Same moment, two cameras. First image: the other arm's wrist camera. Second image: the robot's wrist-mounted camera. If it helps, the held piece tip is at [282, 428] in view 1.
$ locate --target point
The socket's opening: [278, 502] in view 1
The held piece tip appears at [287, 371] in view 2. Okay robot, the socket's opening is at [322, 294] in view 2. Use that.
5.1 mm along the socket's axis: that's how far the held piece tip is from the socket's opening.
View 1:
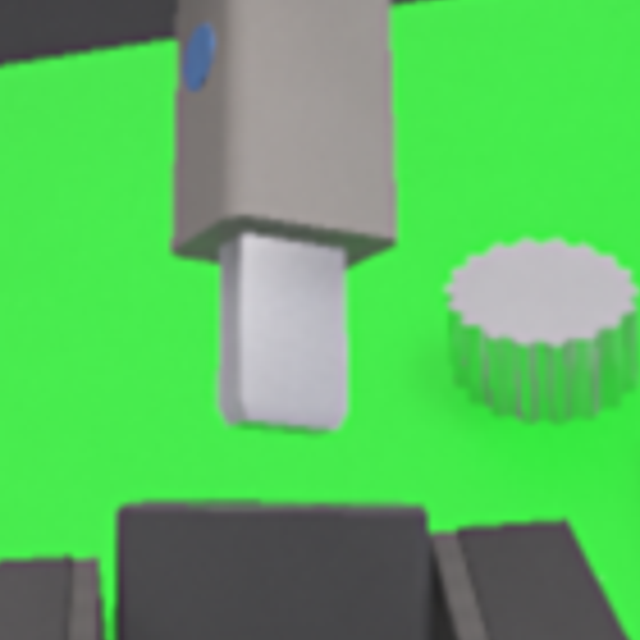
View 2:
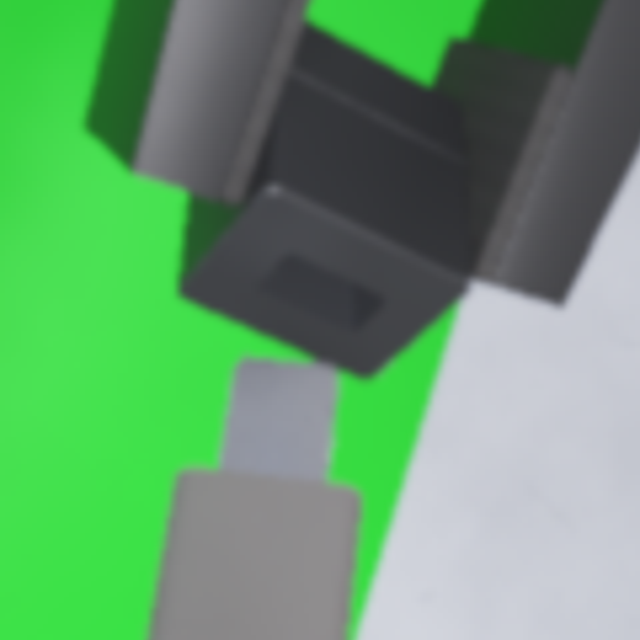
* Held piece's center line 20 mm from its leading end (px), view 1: [282, 173]
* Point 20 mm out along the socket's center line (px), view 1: [276, 219]
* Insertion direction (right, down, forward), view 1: [-0.01, 0.96, -0.29]
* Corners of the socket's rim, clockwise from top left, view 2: [288, 251], [390, 299], [353, 334], [254, 288]
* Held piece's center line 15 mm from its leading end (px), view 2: [265, 527]
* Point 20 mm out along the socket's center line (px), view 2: [316, 483]
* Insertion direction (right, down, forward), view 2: [0.07, -0.78, 0.62]
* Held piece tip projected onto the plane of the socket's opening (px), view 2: [289, 326]
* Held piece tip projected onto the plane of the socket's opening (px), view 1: [283, 500]

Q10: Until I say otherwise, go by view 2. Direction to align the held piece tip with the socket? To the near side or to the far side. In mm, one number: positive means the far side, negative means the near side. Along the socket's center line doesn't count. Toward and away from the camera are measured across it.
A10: -4

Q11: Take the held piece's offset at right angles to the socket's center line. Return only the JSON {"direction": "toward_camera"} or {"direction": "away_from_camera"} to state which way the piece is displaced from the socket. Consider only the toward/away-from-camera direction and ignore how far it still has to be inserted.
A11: {"direction": "away_from_camera"}

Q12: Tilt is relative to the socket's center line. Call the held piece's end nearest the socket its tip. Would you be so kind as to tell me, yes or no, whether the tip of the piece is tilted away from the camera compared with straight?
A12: No

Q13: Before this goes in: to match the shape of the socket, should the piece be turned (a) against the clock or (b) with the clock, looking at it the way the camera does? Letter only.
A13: b

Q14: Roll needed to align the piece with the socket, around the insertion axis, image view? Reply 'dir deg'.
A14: cw 31

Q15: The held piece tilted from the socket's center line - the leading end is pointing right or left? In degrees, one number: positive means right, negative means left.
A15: 4

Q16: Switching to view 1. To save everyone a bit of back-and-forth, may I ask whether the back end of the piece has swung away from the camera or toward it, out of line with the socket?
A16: Away
